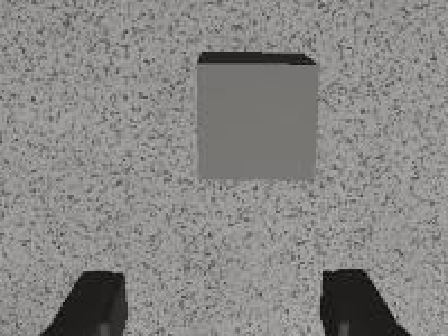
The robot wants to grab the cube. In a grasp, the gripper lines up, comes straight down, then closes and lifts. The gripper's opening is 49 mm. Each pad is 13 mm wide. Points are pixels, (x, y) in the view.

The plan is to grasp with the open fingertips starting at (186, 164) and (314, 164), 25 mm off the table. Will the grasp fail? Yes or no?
No
